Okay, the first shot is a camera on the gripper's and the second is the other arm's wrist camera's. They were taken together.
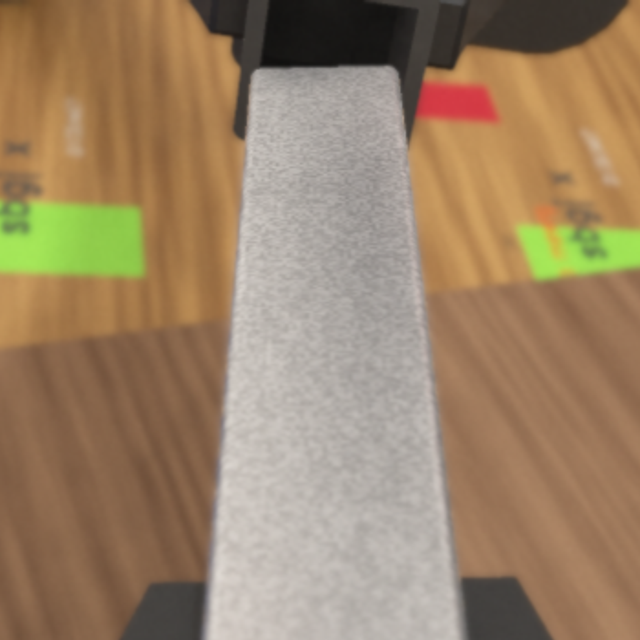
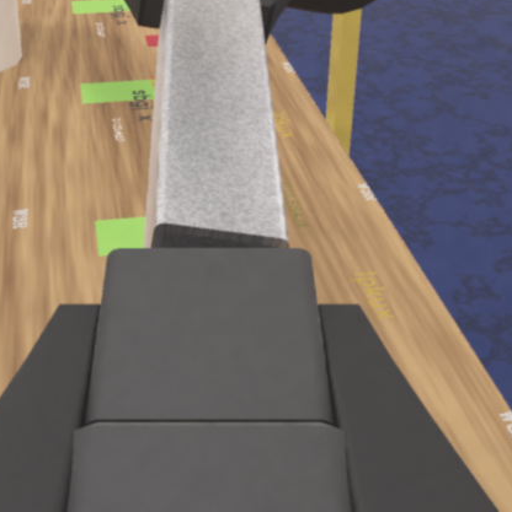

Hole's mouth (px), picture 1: (333, 68)
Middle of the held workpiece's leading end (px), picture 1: (325, 136)
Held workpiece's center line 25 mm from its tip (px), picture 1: (327, 257)
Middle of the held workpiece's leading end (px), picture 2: (211, 281)
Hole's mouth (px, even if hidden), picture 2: (209, 322)
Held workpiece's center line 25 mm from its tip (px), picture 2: (209, 157)
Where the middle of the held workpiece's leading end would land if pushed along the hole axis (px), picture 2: (211, 345)
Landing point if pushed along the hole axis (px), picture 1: (325, 96)
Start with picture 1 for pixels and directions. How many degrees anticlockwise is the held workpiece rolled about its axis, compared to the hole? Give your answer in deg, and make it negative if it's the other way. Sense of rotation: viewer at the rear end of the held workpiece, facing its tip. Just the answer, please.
10
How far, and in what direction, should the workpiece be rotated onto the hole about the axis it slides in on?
10 degrees clockwise
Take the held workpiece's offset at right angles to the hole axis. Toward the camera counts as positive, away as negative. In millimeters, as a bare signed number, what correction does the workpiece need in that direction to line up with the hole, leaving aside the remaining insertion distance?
3.2
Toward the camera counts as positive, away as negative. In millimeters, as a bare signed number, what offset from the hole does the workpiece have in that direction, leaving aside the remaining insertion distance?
-3.2
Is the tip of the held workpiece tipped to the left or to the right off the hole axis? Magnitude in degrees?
1 degree left
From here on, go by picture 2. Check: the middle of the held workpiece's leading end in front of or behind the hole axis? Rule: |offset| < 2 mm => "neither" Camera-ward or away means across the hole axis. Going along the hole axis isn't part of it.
Behind
